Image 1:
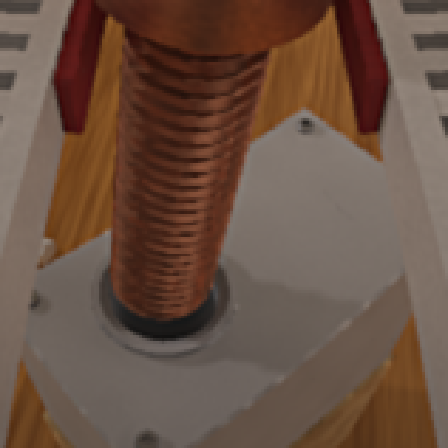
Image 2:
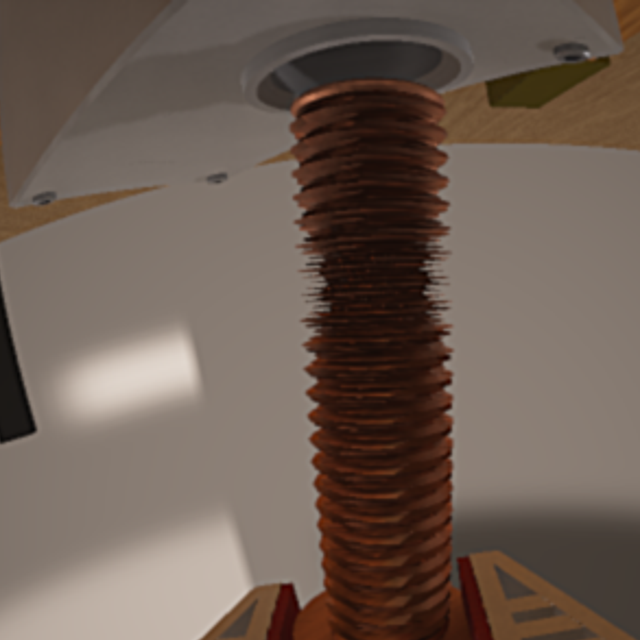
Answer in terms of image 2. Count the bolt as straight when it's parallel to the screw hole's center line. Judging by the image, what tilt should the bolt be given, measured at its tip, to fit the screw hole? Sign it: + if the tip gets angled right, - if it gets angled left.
-6°
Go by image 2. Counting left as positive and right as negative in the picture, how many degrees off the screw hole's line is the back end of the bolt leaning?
6°
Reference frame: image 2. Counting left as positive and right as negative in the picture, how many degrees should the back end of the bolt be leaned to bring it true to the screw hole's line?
-6°
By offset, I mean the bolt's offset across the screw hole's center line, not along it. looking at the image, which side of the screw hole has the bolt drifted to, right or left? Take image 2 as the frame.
right
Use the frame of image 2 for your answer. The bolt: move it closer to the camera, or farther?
Closer
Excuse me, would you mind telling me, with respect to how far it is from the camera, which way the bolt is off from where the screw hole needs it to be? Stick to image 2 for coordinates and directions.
Too far from the camera
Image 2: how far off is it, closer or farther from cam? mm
farther, 1 mm
